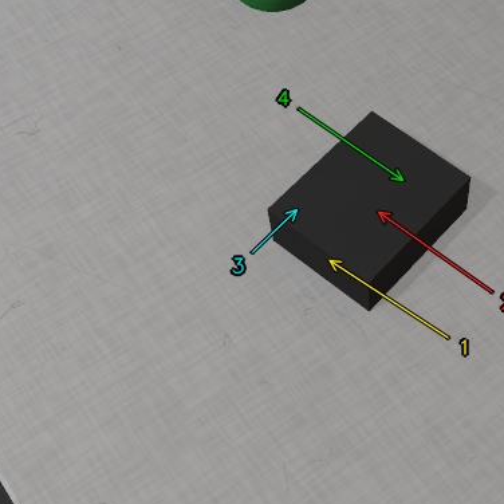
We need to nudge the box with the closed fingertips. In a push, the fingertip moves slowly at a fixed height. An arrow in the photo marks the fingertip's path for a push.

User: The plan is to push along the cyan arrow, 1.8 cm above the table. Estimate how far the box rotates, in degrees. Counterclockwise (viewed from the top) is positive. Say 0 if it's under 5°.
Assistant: -11
